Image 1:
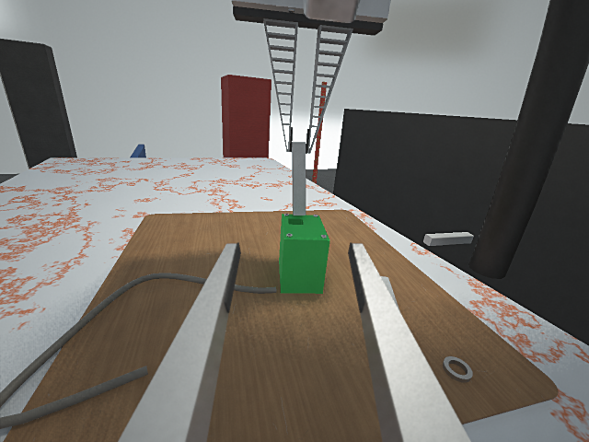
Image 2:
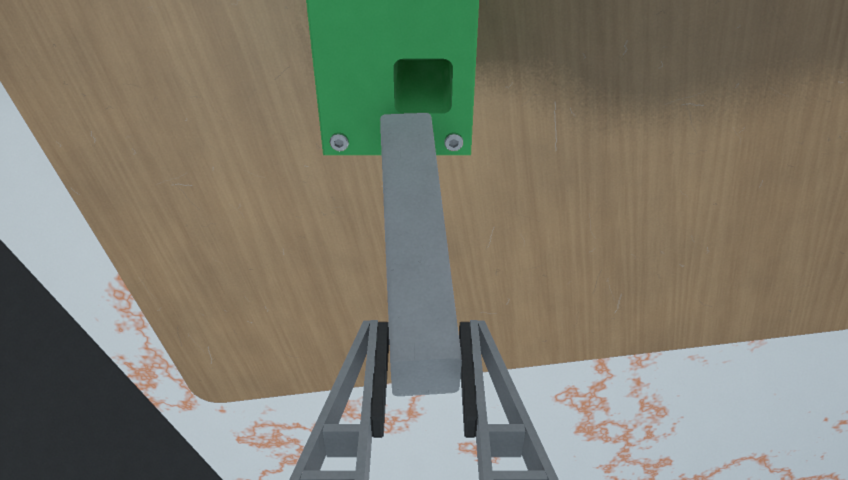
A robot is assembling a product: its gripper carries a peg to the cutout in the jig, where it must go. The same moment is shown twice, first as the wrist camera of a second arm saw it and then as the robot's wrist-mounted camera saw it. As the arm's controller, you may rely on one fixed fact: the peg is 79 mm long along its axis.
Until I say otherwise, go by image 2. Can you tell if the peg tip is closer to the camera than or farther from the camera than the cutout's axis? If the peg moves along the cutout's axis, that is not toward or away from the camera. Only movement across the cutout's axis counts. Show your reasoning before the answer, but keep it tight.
Image 2: tip at x=406, y=133, cutout at x=423, y=86
Image 1: tip at x=299, y=214, cutout at x=295, y=221
Let g be the gap along the axis, d the offset away from image 2's camera, and s the offset to the right in image 2
s ≈ -4.5 mm
In image 2 it looks 13.1 mm out along the axis: 0.41 g + 0.91 d + 0.03 s = 13.1
In image 1 it looks 8.6 mm out along the axis: 0.92 g + 0.39 d - 0.03 s = 8.6
Solving: g = 3.8 mm, d = 12.9 mm
So: Farther
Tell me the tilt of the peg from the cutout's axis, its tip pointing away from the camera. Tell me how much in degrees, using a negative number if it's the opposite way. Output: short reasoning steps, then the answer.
If it were straight, the peg would be seen about 28° from end-on
It's seen about 39° from end-on
Its rear end leans 39 - 28 = 11° farther from the camera, so its tip points closer to the camera
So: -11
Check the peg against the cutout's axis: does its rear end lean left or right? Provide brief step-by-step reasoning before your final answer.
Tip at x=406, y=133
50 mm back along its center line: x=417, y=269
If it were straight, that would be at x=401, y=240
The difference has a component of 16.7 px right
At about 4.34 px/mm, that's 16.7 / 4.34 = 3.8 mm
Its rear end leans asin(3.8 / 50) = 4° that way, so its tip points left
So: Right
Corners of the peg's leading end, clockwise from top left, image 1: x=292, y=213, x=304, y=212, x=306, y=215, x=293, y=215
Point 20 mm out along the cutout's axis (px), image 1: x=296, y=204
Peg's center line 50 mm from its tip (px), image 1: x=298, y=169
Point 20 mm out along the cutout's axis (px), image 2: x=423, y=120
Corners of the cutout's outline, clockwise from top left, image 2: x=393, y=58, x=453, y=58, x=451, y=113, x=394, y=113
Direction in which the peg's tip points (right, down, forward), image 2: [-0.07, -0.75, 0.66]
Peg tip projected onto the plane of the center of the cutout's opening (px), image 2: x=406, y=127
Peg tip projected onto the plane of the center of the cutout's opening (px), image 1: x=298, y=217
